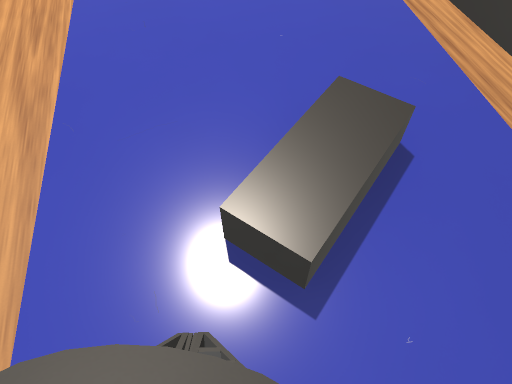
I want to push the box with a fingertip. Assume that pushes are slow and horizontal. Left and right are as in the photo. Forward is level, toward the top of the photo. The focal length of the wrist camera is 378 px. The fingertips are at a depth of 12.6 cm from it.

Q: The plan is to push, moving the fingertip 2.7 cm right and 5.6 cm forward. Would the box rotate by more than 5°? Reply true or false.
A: true

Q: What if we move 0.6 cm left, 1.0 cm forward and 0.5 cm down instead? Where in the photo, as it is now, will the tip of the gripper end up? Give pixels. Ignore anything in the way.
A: (181, 317)
